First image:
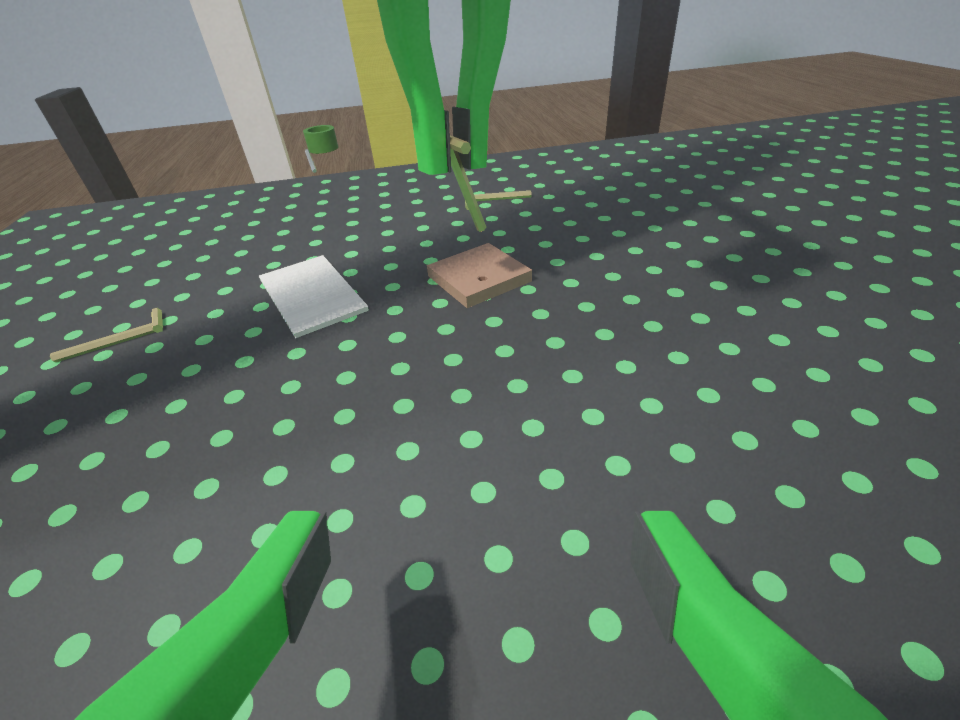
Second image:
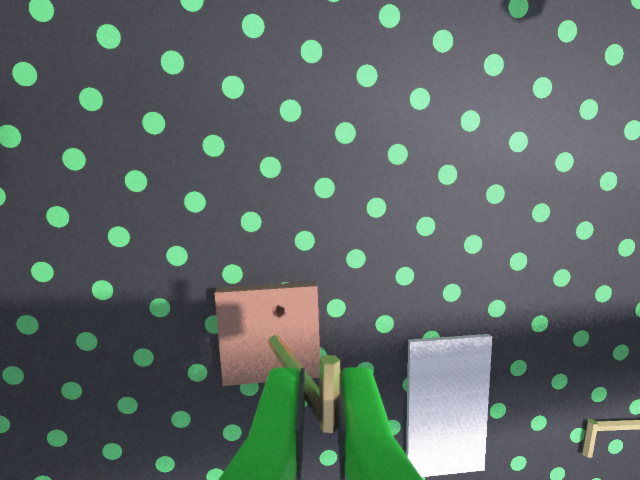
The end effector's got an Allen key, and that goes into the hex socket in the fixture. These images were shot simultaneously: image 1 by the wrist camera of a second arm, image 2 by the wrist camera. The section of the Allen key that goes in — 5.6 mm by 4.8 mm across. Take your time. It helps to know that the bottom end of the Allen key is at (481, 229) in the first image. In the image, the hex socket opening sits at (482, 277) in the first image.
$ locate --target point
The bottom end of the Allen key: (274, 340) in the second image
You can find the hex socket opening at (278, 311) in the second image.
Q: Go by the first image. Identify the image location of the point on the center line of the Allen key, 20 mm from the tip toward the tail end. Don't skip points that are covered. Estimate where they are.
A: (469, 198)
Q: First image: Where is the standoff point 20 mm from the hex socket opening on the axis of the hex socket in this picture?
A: (480, 247)
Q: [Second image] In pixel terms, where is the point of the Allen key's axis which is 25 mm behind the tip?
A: (295, 371)
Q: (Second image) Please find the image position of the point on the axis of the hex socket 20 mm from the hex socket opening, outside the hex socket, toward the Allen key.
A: (278, 328)
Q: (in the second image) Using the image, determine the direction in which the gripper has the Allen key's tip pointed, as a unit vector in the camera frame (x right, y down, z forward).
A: [-0.40, -0.20, 0.90]
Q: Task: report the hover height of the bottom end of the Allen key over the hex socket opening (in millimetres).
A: 30.6 mm
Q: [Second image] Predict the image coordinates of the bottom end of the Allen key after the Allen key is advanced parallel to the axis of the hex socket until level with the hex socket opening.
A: (274, 312)
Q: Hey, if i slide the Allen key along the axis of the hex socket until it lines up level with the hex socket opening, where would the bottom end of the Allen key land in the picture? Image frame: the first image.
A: (484, 276)
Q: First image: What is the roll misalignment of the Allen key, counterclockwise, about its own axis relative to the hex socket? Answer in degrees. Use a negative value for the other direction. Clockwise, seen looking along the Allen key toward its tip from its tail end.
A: -2
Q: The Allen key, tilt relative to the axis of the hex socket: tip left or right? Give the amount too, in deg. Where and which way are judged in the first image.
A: right, 16 degrees
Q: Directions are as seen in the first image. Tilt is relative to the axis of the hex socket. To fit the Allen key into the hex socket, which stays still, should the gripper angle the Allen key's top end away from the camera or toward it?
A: Angle the top end 8 degrees away from the camera.
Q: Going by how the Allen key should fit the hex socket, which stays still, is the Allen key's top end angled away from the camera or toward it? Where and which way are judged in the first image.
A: The top end is angled 8 degrees toward the camera.
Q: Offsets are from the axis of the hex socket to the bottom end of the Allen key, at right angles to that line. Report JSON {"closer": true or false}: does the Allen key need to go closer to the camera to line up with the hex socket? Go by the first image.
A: {"closer": true}
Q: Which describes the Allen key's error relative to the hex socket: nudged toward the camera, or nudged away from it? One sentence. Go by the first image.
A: It's nudged away from the camera.
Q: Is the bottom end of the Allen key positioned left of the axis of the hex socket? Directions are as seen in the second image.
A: yes
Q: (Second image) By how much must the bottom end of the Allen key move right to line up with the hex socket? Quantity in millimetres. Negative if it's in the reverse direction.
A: +1.8
